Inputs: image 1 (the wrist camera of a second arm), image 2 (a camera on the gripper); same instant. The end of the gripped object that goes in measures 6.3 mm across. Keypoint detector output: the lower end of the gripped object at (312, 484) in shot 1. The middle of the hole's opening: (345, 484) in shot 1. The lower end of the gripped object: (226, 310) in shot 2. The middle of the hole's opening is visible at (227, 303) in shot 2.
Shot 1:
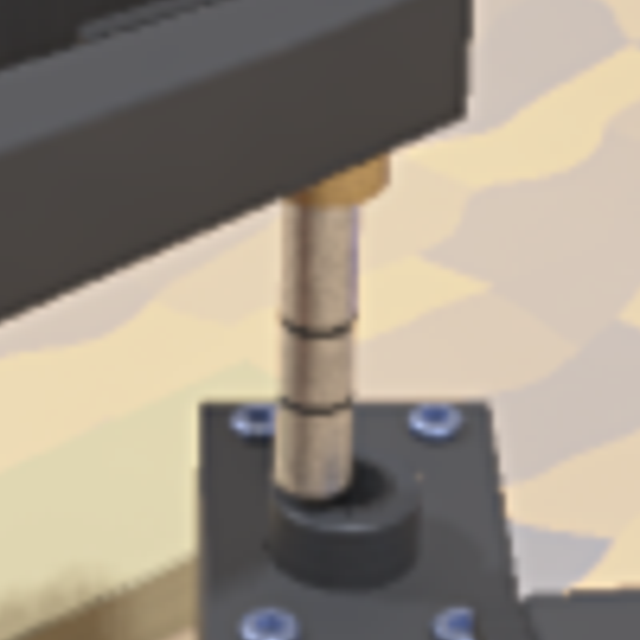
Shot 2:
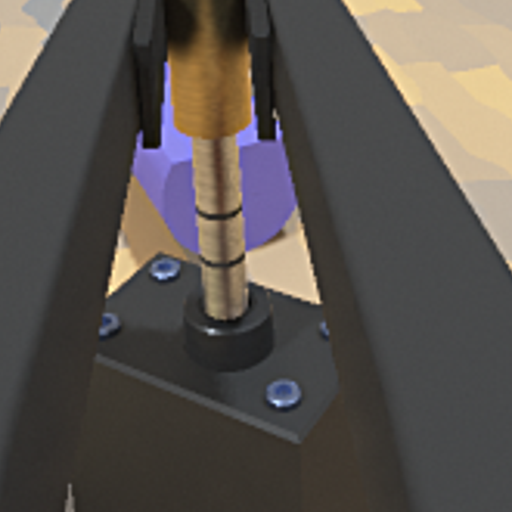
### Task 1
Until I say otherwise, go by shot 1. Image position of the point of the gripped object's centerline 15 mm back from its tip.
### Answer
(317, 334)

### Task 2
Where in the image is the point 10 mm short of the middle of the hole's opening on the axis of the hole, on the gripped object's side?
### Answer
(349, 385)

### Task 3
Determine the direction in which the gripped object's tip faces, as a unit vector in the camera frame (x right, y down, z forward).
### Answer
[0.00, 0.82, 0.57]

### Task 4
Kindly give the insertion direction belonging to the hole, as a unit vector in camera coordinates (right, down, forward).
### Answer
[0.00, 0.82, 0.57]

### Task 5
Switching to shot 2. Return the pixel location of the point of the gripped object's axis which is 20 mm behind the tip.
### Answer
(217, 185)

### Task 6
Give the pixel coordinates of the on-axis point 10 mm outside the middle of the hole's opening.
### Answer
(222, 243)

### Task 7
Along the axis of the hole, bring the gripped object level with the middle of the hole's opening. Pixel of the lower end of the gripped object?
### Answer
(227, 318)

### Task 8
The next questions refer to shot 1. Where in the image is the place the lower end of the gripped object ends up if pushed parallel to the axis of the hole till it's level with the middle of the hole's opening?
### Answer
(312, 497)

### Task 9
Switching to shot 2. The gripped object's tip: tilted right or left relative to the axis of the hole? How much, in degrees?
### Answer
0.0°

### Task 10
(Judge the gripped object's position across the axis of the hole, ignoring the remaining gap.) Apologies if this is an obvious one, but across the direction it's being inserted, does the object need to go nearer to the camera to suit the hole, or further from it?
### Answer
further

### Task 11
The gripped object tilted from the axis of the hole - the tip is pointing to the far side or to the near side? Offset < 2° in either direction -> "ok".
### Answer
ok
